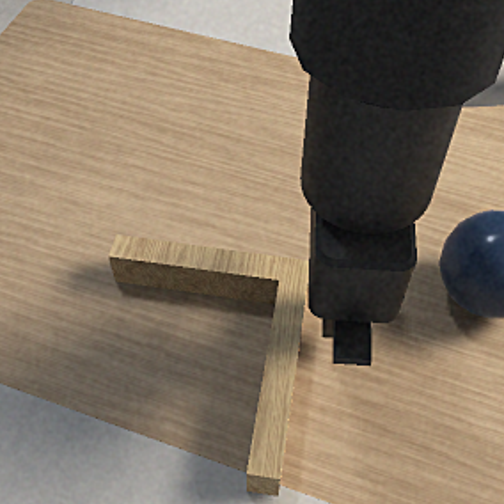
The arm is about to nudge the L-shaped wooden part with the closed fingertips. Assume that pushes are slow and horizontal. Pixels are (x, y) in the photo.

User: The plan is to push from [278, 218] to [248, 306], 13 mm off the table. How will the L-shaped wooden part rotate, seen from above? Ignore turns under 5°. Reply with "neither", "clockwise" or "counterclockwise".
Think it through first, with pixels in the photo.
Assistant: In the photo, it goes mostly down.
The center of mass is at [242, 322].
The push's line passes through the center of mass.
Pushing down, through the center of mass, slides it with almost no turn.
Answer: neither
